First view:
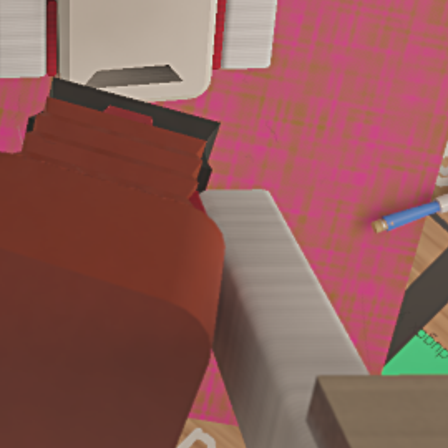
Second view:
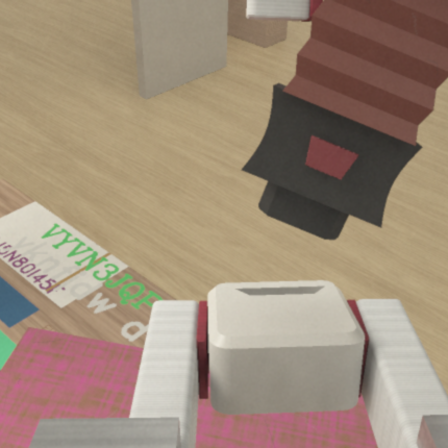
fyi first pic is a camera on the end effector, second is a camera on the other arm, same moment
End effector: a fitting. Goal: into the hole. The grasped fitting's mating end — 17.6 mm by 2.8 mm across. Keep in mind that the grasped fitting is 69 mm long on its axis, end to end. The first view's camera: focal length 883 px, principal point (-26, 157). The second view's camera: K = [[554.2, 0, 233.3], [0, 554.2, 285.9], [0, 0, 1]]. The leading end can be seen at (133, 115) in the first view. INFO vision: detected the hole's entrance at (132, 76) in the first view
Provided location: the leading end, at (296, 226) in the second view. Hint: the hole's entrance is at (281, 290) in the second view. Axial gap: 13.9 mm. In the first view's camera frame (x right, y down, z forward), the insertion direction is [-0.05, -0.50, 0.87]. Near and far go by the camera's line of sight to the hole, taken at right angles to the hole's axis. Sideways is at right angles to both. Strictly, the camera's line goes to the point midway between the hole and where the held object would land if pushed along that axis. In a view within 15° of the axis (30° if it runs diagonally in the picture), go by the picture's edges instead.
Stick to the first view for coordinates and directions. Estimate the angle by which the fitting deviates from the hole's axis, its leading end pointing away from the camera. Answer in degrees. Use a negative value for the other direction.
+10

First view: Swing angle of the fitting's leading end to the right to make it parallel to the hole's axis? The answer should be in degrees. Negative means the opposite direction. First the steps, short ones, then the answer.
Leading end at (133, 115)
50 mm back along its center line: (70, 283)
If it were straight, that would be at (215, 296)
The difference has a component of 125.3 px to the left
At about 7.94 px/mm, that's 125.3 / 7.94 = 15.8 mm
Its rear end leans asin(15.8 / 50) = 18° that way, so its leading end points to the right
Final answer: -18

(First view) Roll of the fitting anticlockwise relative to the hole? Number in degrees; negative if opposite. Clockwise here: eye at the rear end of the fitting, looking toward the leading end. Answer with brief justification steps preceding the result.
Across its leading end, its midline runs from (88, 102) to (178, 127)
Matched to the hole, that would run from (87, 111) to (179, 119)
So it's rolled about 12° clockwise
Final answer: -12
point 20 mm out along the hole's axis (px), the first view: (157, 126)
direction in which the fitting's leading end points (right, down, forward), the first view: [0.31, -0.47, 0.83]
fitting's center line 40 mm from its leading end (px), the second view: (388, 19)
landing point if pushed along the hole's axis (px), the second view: (293, 289)
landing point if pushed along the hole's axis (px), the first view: (117, 81)

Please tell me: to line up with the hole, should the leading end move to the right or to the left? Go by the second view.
left
